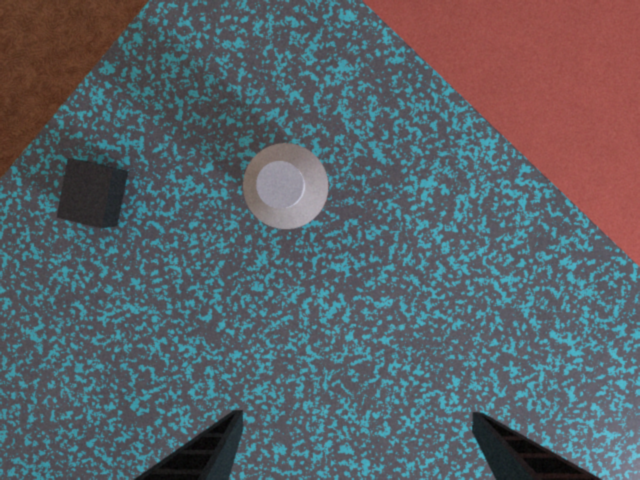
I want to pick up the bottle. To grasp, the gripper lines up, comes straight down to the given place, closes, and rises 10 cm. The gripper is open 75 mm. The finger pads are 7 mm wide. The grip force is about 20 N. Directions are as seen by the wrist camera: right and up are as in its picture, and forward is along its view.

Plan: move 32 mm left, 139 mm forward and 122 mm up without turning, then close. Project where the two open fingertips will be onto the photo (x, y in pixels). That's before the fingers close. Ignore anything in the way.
[230, 142] and [347, 142]

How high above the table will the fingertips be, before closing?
97 mm

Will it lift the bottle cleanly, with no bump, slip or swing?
No
